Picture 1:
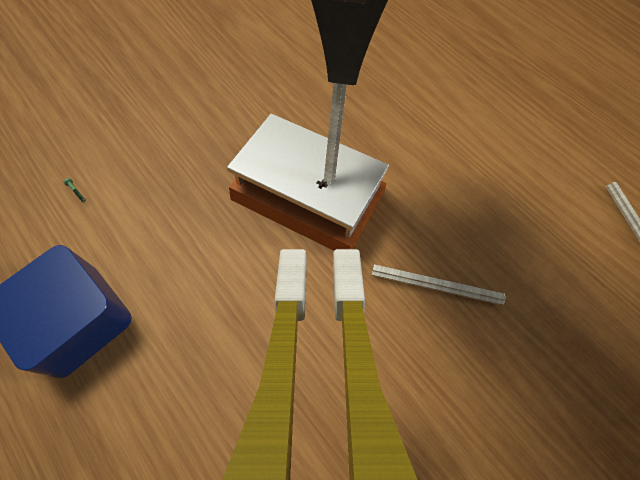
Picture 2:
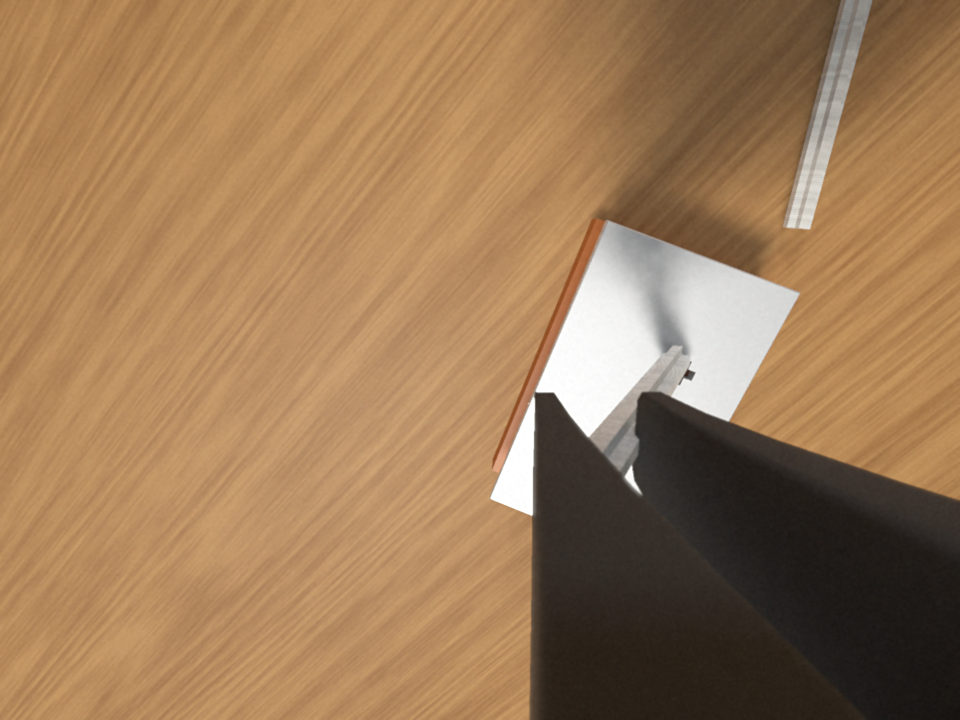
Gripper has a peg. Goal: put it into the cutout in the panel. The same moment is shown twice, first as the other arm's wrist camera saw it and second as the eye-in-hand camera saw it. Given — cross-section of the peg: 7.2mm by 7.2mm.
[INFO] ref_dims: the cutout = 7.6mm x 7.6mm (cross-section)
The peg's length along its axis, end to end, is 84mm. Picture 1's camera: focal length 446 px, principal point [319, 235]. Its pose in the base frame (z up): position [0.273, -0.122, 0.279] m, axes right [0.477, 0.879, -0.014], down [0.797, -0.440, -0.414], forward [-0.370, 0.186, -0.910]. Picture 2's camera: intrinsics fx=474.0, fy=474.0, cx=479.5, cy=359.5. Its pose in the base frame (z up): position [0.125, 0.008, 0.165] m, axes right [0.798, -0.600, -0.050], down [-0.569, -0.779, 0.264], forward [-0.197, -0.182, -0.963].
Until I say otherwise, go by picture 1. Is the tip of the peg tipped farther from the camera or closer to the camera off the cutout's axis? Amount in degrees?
22° closer

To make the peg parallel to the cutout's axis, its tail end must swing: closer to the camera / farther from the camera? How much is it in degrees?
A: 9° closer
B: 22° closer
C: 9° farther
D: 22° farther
B

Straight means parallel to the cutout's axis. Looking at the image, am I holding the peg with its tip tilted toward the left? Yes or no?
Yes

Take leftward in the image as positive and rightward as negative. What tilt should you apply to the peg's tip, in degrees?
-2°

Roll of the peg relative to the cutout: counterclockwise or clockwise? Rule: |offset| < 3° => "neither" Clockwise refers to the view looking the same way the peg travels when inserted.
Counterclockwise

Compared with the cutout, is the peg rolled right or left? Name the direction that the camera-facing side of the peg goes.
Right

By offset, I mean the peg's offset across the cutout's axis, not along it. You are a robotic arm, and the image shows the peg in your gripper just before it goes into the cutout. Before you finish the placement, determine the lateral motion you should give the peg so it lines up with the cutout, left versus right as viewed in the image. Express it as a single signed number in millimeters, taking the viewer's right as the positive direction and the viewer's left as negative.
-4 mm

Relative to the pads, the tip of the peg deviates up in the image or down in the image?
Down

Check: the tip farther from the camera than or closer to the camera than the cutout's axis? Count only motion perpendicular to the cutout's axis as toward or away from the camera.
Farther
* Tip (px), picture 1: [329, 181]
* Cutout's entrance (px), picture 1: [322, 184]
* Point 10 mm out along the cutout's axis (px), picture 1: [322, 174]
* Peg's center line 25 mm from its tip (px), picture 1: [333, 145]
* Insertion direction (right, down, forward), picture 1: [-0.03, 0.49, 0.87]
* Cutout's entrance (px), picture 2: [681, 371]
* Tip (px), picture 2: [676, 358]
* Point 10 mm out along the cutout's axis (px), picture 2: [691, 381]
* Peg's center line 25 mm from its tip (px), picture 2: [661, 379]
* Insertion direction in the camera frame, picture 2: [0.13, -0.23, 0.96]
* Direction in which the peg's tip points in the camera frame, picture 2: [0.49, -0.20, 0.85]
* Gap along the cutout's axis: 1 mm
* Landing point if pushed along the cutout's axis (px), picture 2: [675, 357]
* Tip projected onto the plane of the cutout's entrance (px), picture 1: [329, 182]

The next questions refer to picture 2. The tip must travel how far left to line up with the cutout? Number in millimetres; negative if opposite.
-2

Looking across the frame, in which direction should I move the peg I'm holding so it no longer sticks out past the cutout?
To the right.
